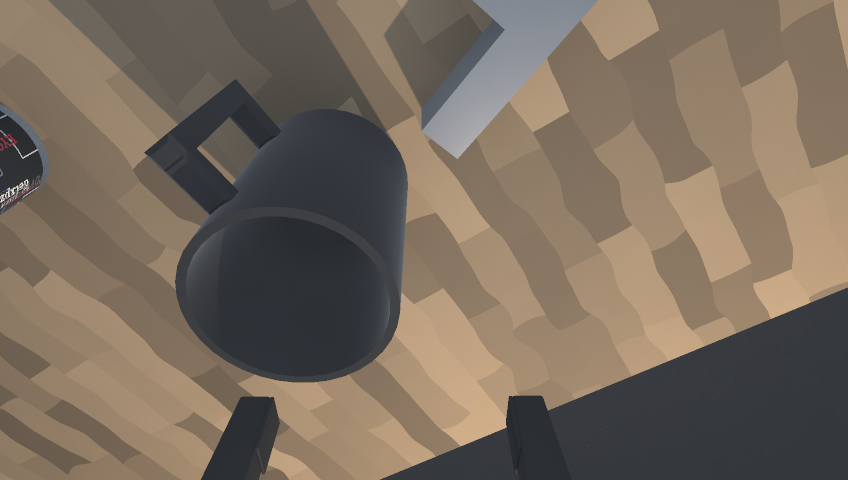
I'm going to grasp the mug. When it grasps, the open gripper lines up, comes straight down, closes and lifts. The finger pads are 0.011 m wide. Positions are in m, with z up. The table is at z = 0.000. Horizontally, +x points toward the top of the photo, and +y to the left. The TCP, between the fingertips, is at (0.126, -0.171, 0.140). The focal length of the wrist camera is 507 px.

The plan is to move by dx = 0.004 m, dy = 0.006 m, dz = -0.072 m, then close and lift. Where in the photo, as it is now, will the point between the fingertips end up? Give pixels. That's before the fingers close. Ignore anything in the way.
(387, 259)

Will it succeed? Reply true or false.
true

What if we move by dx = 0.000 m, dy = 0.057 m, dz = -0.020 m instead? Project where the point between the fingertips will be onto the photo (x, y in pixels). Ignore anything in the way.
(219, 360)

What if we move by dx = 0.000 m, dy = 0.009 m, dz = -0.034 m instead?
(371, 329)
